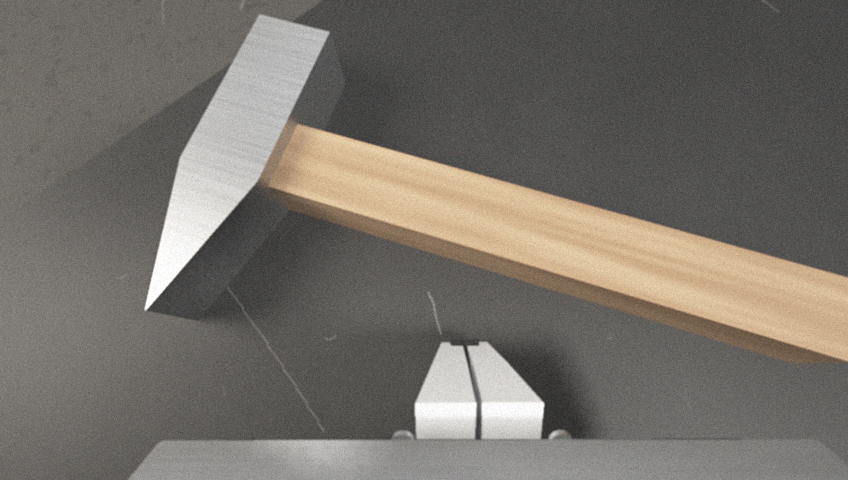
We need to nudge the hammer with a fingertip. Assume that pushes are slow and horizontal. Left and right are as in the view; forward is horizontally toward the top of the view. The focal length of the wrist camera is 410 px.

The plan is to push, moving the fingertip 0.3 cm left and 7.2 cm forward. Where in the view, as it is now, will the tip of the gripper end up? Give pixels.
(451, 167)

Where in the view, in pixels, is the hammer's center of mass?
(286, 154)

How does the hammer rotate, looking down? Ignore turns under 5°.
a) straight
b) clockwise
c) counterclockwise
c
